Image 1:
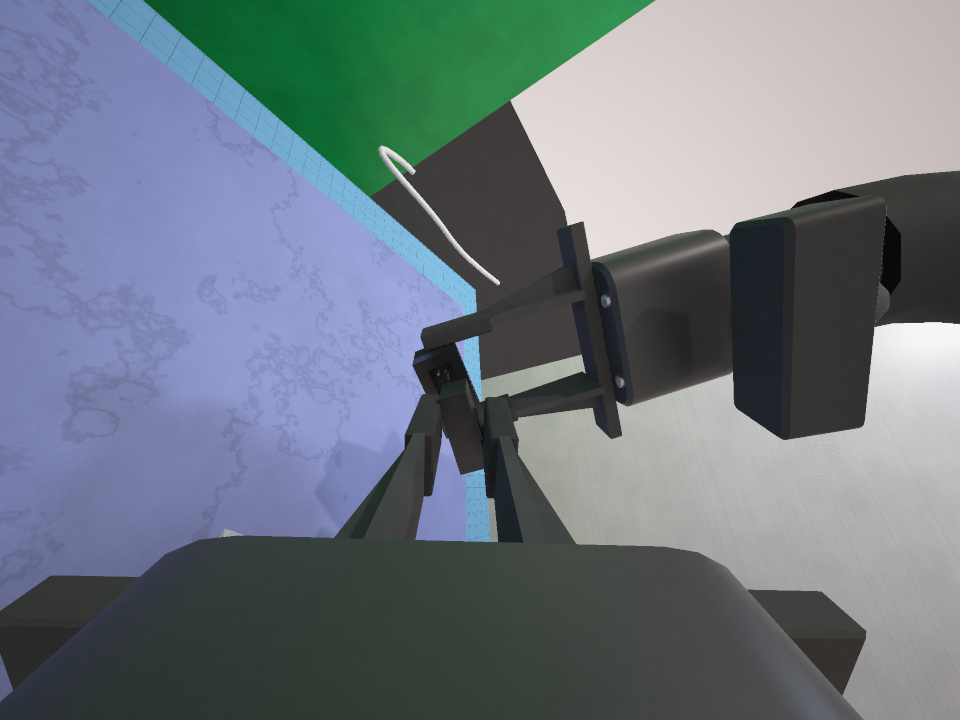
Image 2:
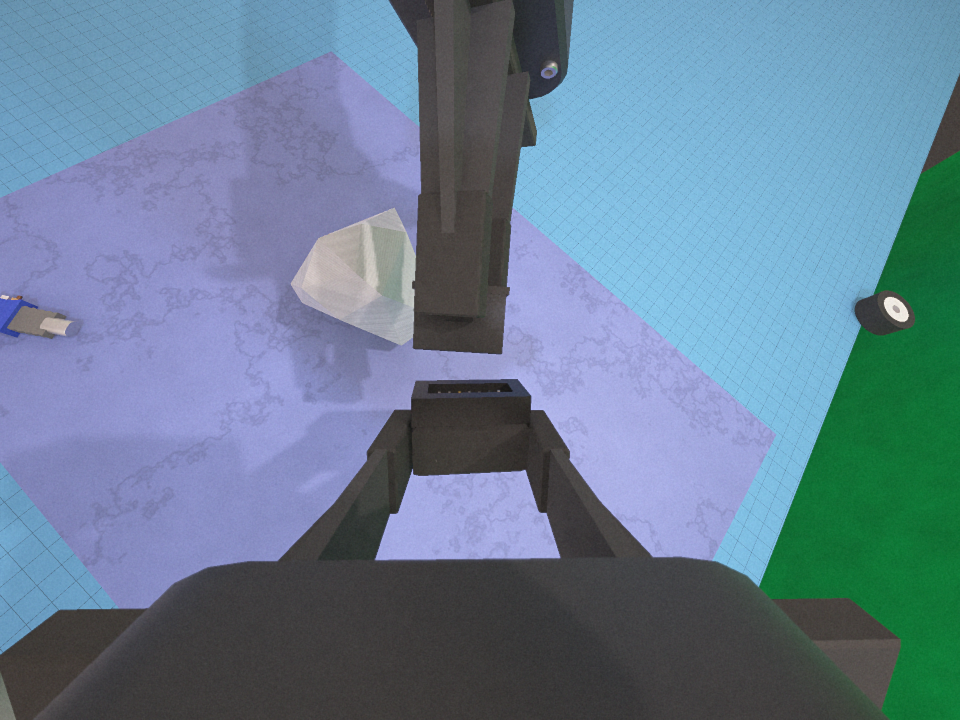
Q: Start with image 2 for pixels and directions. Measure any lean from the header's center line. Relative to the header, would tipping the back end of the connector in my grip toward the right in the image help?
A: No

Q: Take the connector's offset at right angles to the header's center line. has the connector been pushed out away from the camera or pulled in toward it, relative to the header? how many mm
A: pulled in toward the camera, 3 mm

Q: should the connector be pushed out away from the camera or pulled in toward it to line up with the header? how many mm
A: pushed out away from the camera, 3 mm

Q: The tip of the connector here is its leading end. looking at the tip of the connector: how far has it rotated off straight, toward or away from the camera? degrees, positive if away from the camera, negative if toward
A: -6°

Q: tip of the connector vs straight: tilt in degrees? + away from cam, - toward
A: -6°

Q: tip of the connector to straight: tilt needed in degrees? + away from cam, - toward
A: +6°

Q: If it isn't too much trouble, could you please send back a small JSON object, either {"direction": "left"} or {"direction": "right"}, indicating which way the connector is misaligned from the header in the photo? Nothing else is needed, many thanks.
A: {"direction": "left"}

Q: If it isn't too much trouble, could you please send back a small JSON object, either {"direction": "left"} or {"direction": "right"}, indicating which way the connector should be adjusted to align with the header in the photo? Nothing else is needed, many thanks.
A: {"direction": "right"}

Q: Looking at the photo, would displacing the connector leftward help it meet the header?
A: No
